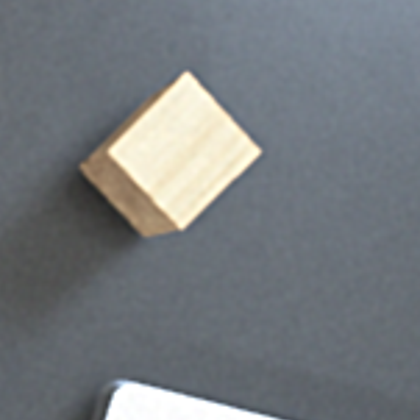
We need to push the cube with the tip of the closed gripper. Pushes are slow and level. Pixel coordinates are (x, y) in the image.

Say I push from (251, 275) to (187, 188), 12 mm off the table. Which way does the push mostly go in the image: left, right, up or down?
up

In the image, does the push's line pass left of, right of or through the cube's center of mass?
Through it

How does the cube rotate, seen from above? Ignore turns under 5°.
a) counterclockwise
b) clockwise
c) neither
c
